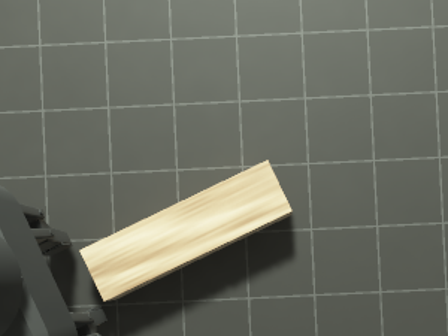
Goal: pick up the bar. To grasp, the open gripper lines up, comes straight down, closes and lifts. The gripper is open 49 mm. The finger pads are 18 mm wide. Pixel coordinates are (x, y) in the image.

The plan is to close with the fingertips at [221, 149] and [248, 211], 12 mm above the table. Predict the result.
A finger hits the bar on the way in.
